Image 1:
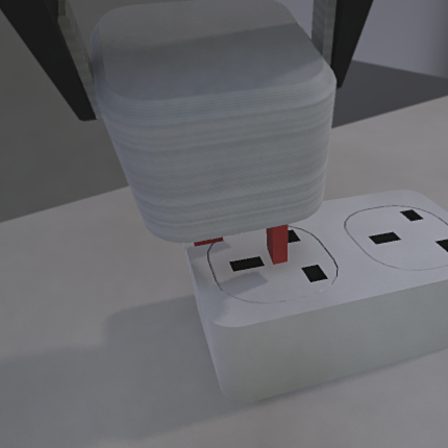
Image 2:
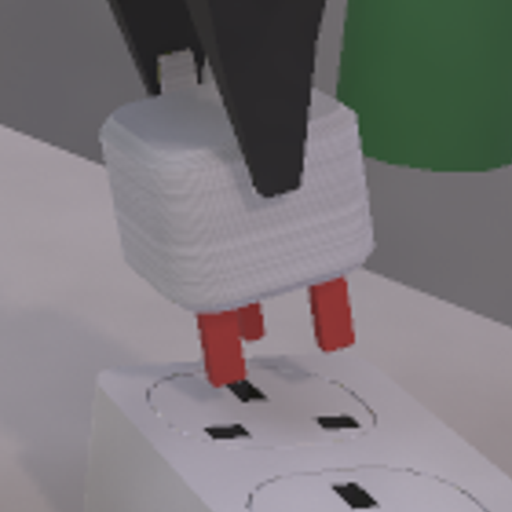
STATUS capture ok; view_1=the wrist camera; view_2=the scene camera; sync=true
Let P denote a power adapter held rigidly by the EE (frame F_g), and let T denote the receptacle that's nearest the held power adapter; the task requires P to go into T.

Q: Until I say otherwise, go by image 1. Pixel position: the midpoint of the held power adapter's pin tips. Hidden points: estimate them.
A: [234, 234]
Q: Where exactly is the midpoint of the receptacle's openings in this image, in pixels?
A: [271, 259]
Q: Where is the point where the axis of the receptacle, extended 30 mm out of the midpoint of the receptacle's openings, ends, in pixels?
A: [266, 154]
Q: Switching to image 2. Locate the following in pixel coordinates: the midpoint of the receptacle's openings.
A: [261, 406]
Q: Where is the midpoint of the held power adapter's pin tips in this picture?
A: [263, 347]
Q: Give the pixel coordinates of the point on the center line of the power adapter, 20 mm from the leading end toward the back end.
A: [247, 250]
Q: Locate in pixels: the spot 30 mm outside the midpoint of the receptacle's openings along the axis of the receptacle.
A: [280, 254]
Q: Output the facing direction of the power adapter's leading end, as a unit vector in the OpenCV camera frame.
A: [0.11, 0.93, 0.36]
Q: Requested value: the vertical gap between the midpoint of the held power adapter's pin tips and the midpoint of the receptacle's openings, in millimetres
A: 7.9
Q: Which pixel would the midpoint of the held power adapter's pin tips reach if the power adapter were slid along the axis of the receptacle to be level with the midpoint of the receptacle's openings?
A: [258, 385]
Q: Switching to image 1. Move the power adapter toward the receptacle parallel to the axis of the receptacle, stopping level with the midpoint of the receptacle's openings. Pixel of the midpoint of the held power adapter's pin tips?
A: [237, 258]
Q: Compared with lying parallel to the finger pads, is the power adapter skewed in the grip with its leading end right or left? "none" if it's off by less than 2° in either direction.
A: none
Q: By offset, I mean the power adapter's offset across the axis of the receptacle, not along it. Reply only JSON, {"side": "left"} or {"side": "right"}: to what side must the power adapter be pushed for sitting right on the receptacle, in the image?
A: {"side": "right"}
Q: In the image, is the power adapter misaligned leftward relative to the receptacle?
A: Yes
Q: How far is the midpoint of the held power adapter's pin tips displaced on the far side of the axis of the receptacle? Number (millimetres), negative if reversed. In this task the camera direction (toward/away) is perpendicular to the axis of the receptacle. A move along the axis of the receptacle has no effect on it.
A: +1.4
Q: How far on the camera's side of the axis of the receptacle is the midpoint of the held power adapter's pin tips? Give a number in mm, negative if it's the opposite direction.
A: -1.4
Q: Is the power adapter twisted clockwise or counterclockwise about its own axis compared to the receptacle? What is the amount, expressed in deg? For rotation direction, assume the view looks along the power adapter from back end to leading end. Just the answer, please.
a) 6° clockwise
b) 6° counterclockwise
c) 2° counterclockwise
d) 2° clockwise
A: d
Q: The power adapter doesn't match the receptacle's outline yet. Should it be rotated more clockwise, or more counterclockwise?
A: It should be rotated more counterclockwise.
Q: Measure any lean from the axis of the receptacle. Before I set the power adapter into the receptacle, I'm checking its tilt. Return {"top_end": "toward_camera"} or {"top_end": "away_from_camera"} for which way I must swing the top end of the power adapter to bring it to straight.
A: {"top_end": "away_from_camera"}
